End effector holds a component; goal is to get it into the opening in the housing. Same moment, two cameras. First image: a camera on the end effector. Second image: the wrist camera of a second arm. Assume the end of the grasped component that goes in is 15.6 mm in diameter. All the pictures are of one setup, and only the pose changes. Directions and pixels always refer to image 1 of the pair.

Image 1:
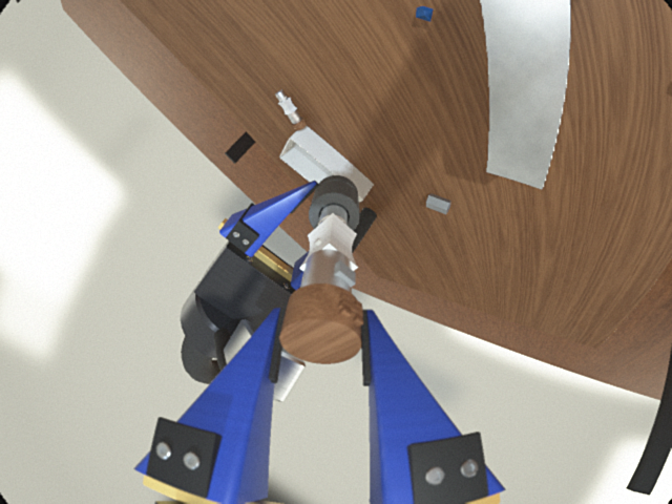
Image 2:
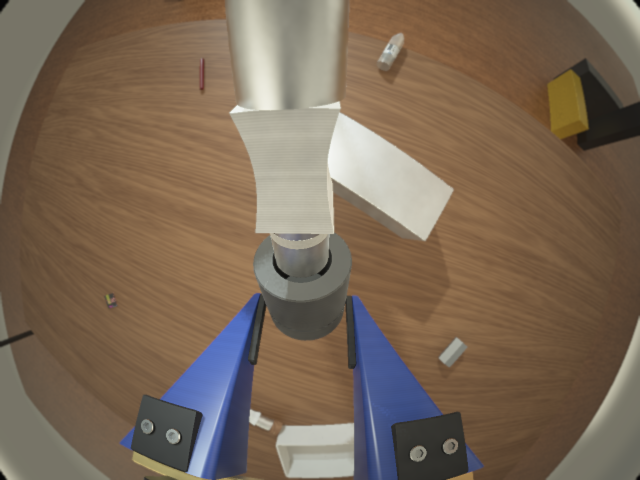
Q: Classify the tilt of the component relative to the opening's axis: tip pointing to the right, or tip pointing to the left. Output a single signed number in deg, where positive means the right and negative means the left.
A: 0

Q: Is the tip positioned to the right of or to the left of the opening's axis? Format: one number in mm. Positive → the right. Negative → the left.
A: 0.0

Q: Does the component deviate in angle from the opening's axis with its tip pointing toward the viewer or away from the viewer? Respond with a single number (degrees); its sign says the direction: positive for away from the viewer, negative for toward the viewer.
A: 0

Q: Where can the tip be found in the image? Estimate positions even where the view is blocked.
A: (334, 216)

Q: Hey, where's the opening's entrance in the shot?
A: (333, 216)

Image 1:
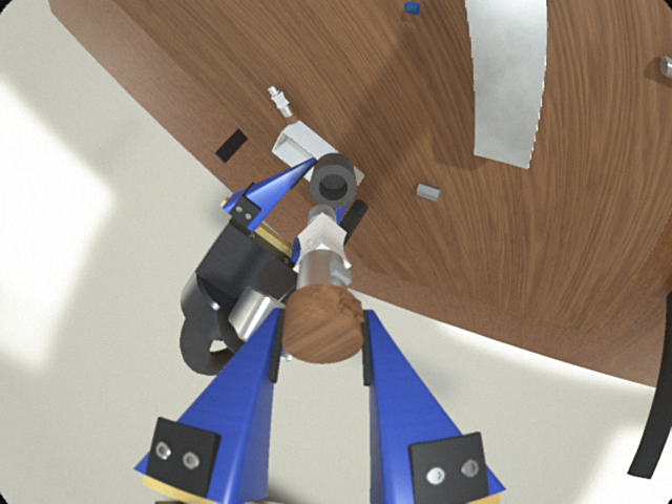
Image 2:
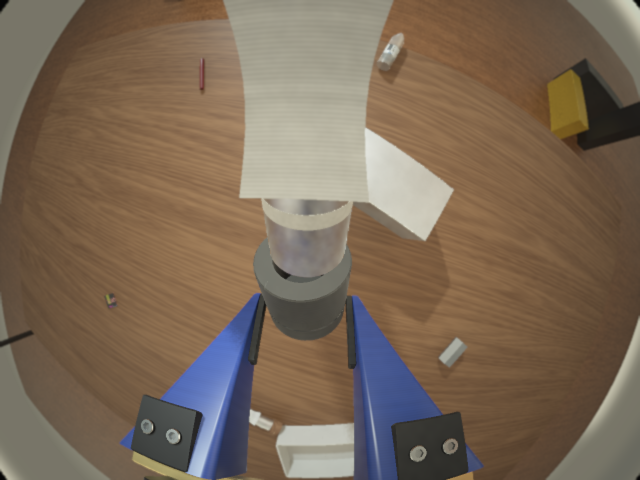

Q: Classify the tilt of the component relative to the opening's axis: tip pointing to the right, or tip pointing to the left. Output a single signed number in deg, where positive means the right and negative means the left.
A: -3

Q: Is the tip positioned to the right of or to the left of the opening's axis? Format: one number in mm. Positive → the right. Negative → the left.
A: -5.3

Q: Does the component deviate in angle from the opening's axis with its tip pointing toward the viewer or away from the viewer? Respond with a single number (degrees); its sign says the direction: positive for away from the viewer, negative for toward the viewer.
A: 0

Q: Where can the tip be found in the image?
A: (322, 216)

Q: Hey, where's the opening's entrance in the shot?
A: (333, 187)

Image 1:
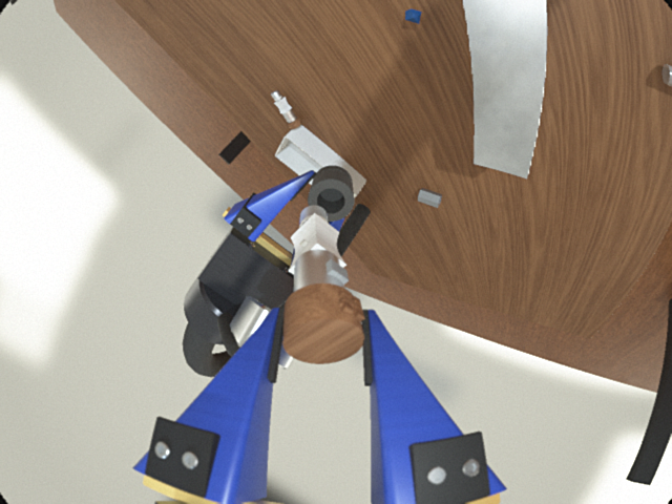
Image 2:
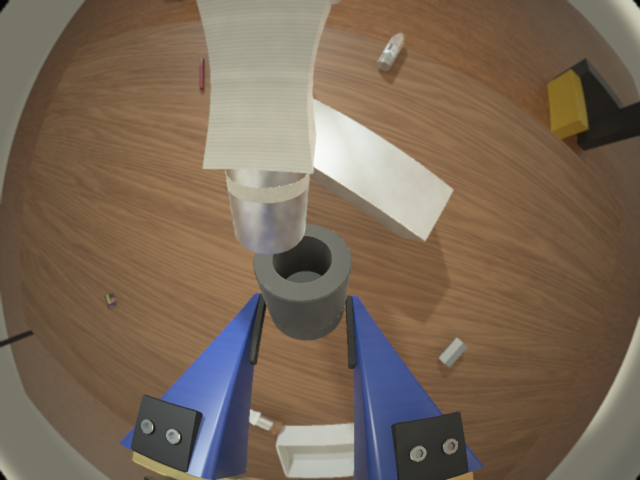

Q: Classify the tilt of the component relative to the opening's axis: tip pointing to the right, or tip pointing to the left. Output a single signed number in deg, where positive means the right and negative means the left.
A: -7

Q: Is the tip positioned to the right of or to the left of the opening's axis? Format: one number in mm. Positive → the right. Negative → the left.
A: -8.9

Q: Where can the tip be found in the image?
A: (313, 216)

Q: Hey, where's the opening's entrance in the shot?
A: (330, 201)
